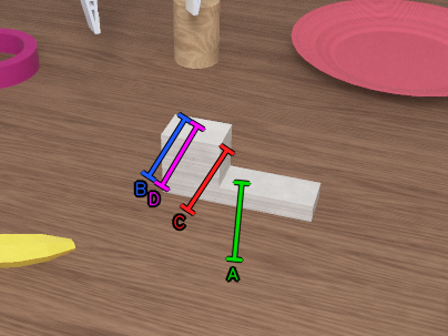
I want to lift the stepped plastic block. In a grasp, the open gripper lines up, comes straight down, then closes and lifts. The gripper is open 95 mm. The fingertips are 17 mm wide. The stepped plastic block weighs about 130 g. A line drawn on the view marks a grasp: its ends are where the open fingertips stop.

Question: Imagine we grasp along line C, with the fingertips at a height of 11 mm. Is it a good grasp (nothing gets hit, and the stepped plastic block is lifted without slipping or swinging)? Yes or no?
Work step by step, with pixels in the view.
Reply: Open fingertips: (187, 209) and (227, 149)
Way in: clear.
The fingers overlap it by 47 mm from their tips.
Width at the pads: 34 mm
Once gripped, the pads press on it head-on.
Weight: about 130 g
Center of mass: (219, 169), 9 mm horizontally from the middle of where it's gripped
The pads can hold that.
Answer: Yes
